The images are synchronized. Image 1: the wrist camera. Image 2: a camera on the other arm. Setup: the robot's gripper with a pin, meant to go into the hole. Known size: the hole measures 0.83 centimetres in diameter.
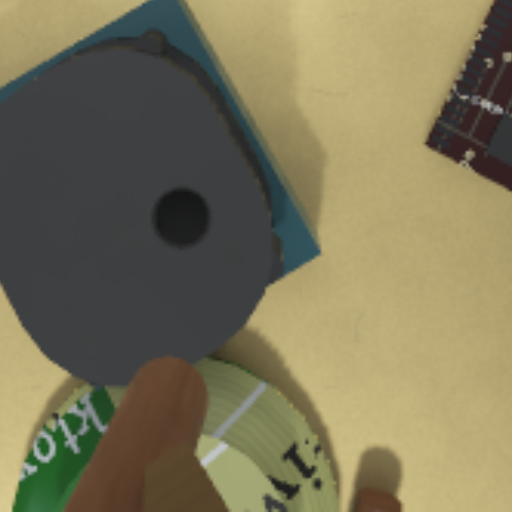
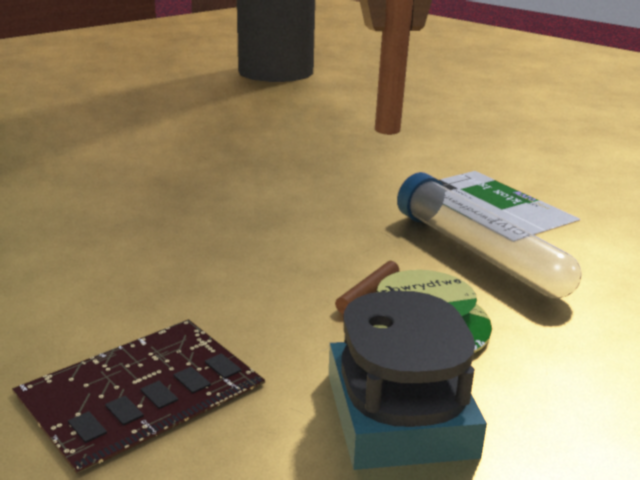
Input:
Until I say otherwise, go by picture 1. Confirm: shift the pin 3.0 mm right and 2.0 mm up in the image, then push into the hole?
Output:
Not yet. That move goes the wrong way. Swing the pin's back end 2 degrees right and 5 degrees down in the image, pivoting on its tip. Shift the pin 3.0 mm left and 2.0 mm up in the image. Then push it straight in.
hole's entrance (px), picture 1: (181, 217)
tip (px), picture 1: (167, 400)
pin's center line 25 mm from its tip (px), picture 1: (131, 492)
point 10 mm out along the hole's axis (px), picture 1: (177, 233)
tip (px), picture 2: (387, 129)
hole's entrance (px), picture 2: (381, 320)
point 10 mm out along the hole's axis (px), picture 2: (382, 295)
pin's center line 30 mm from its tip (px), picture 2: (395, 33)
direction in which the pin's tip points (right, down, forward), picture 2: [-0.03, 0.85, 0.53]
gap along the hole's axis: 68.1 mm
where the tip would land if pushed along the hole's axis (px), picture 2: (374, 315)
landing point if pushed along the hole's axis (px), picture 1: (201, 231)
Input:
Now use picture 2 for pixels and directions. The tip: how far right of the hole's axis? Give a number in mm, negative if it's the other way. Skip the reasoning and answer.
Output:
-2.4
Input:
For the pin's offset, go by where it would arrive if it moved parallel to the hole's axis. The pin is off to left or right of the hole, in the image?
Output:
Left
